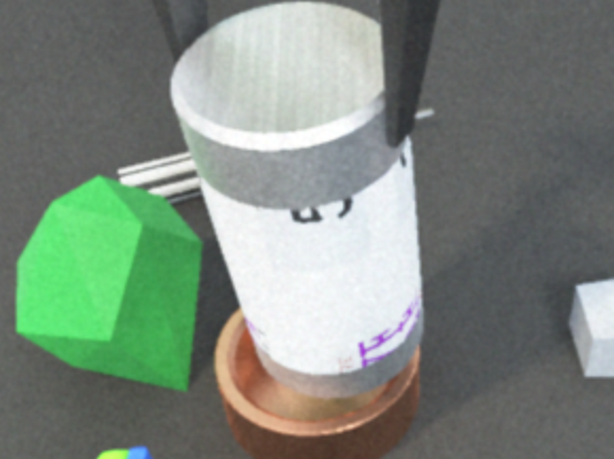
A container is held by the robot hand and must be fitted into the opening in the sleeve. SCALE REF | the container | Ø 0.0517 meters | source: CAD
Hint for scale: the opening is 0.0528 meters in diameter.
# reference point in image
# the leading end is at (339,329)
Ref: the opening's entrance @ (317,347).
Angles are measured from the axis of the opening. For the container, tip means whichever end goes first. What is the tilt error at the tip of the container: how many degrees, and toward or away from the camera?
4° away from the camera
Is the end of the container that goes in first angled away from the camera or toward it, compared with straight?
away
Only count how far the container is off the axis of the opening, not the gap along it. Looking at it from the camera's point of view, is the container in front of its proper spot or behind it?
front
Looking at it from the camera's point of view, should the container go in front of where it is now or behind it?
behind
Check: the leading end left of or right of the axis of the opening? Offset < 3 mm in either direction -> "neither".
Right
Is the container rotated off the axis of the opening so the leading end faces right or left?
Right
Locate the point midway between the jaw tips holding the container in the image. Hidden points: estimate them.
(294,108)
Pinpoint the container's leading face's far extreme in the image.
(332,271)
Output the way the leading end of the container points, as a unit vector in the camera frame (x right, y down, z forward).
[0.03, 0.65, 0.76]
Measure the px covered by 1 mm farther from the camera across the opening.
2.4
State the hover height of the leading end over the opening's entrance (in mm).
8.9 mm
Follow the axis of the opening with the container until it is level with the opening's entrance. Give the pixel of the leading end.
(341,347)
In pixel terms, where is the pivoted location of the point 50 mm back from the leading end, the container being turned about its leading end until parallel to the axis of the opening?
(328,208)
